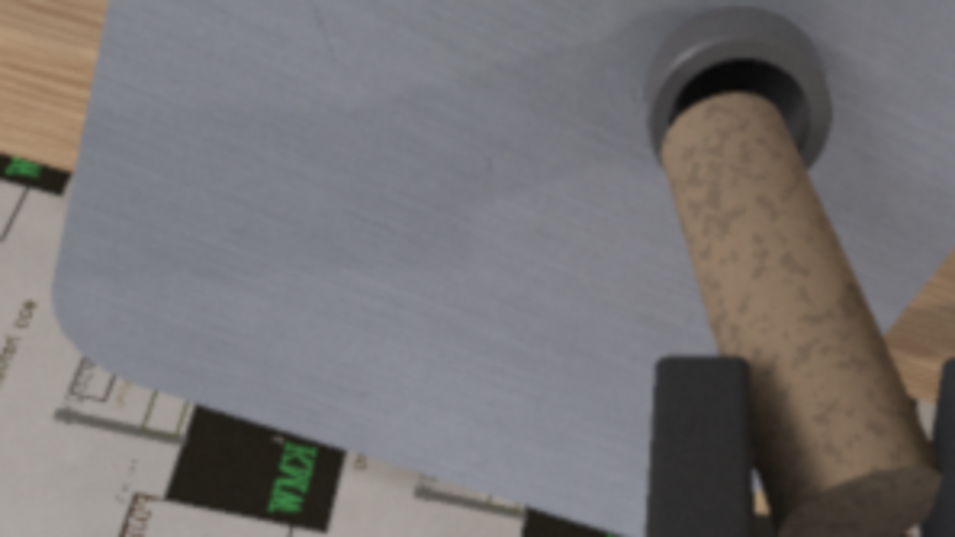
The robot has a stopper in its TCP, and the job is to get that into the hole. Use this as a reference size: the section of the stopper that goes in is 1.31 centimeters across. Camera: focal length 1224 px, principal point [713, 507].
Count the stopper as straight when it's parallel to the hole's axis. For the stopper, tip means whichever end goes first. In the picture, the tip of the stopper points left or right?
left

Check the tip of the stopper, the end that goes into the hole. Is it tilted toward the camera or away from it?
Toward the camera

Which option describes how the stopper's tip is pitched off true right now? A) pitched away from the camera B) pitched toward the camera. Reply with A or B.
B

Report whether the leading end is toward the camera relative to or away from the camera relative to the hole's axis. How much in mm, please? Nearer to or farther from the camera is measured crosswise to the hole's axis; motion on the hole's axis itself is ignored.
toward, 0.5 mm
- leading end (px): [722, 143]
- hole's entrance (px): [740, 125]
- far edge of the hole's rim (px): [747, 185]
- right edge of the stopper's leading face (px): [782, 125]
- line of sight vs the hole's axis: 30°
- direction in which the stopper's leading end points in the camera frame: [-0.27, -0.86, 0.44]
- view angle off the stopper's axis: 48°
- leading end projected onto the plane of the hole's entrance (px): [720, 123]
